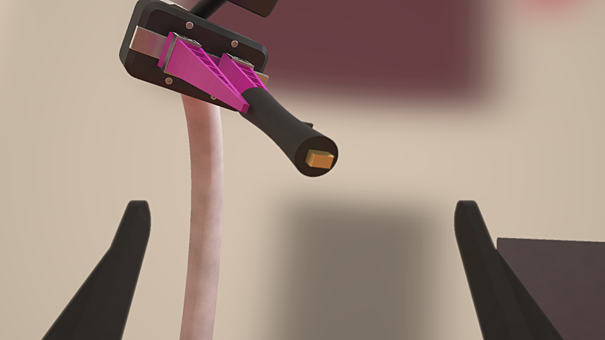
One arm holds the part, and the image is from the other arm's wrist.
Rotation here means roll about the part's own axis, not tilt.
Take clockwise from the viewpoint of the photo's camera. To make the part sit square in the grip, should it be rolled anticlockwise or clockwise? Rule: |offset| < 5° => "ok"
clockwise
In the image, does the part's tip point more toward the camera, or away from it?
toward
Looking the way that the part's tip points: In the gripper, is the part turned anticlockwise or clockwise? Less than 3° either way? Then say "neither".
clockwise
